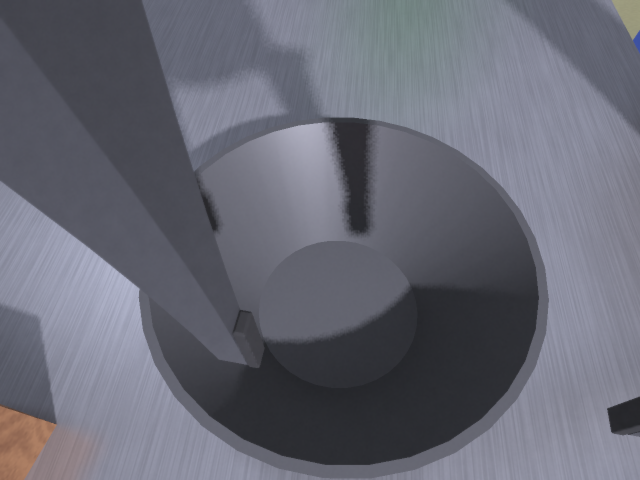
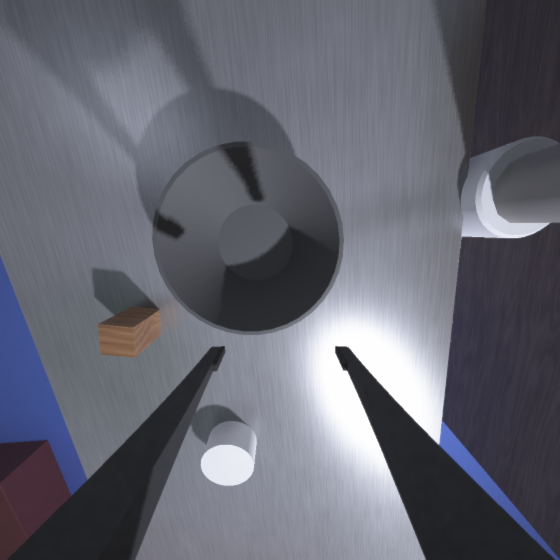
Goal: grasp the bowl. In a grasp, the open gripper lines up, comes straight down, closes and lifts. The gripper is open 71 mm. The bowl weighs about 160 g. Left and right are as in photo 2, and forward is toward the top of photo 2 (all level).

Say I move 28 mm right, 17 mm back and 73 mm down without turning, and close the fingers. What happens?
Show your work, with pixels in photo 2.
Open fingertips: (272, 324) and (343, 324)
Their height above the table: 35 mm
Way in: a finger hits the bowl at (263, 333).
Answer: A finger hits the bowl on the way in.
